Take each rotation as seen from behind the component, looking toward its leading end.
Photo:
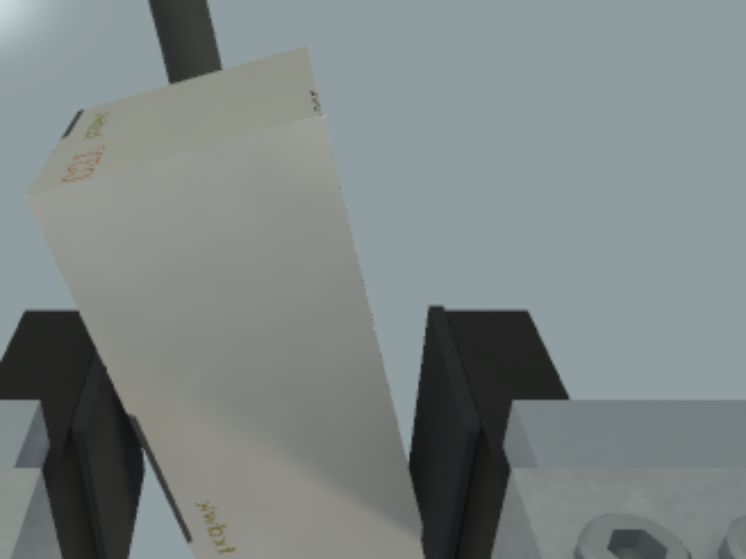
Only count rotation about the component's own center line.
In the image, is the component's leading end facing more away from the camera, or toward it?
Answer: away

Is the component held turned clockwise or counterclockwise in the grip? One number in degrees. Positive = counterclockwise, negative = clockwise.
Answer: 15
